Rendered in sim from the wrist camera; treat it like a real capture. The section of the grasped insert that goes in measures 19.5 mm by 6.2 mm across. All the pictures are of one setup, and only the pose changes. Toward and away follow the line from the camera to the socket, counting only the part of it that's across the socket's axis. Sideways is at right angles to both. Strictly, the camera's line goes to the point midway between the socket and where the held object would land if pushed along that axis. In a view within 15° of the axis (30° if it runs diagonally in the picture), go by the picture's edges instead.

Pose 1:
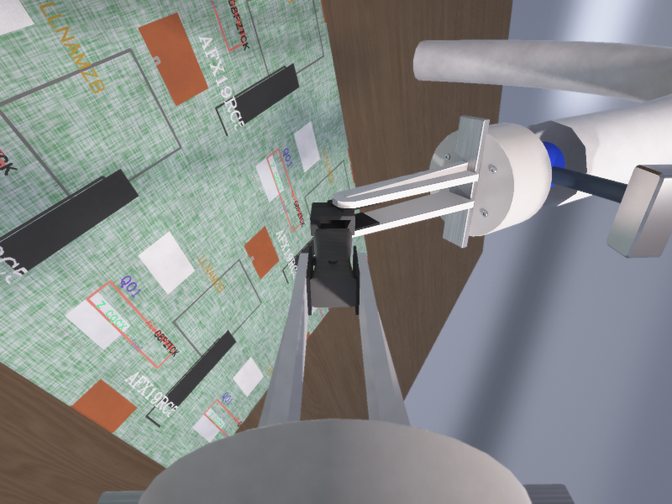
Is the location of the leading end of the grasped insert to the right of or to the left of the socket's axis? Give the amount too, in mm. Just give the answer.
0.0 mm

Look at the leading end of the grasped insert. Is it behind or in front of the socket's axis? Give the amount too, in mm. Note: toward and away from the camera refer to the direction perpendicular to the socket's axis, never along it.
0.0 mm

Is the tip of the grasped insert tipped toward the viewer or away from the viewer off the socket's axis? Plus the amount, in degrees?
0°

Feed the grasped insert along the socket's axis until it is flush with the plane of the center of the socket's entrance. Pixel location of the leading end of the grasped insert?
[332, 226]

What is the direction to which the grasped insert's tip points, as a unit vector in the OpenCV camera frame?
[-0.01, -0.48, 0.88]

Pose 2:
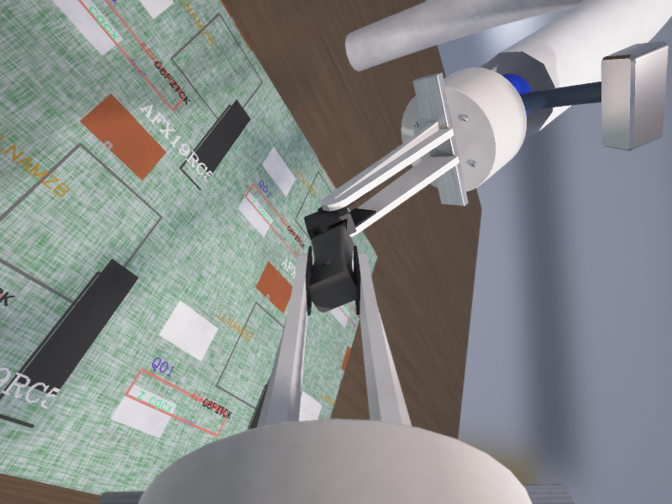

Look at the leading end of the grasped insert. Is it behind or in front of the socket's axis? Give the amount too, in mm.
behind, 0.5 mm

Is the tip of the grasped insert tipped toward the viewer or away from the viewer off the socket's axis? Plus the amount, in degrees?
0°

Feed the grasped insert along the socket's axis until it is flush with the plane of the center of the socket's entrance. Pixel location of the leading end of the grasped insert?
[332, 232]

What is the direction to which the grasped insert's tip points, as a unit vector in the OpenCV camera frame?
[-0.01, -0.48, 0.88]

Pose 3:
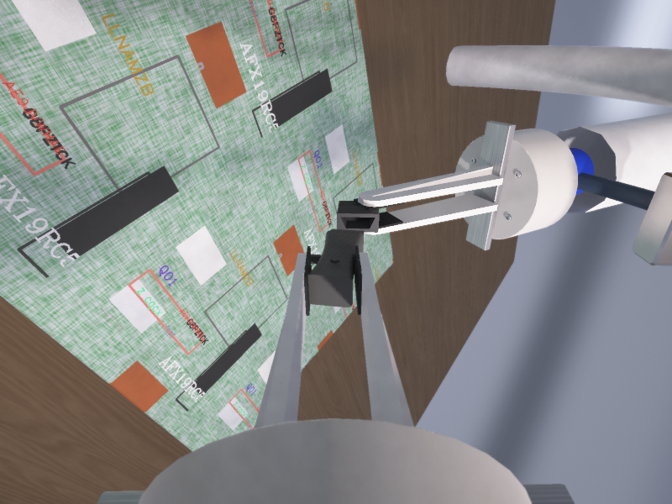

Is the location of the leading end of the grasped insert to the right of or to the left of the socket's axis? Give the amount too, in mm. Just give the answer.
left, 5.6 mm

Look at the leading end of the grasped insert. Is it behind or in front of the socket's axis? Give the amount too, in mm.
in front, 2.8 mm

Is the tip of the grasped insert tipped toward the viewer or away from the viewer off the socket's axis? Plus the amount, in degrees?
0°

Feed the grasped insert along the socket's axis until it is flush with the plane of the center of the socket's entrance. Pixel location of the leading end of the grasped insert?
[349, 218]

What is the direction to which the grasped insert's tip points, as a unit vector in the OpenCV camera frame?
[0.16, -0.46, 0.87]

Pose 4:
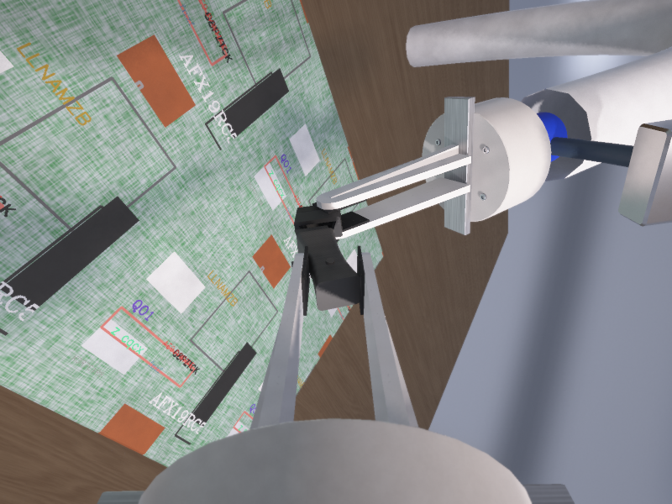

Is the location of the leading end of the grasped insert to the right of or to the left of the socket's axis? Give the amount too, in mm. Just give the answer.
left, 4.2 mm

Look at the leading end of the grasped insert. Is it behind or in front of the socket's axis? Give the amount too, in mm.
behind, 0.7 mm

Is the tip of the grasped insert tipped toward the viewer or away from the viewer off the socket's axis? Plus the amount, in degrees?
toward, 1°

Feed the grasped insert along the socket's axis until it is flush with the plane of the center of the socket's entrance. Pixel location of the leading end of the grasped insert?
[311, 230]

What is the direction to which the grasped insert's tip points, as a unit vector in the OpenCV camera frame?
[-0.27, -0.50, 0.83]
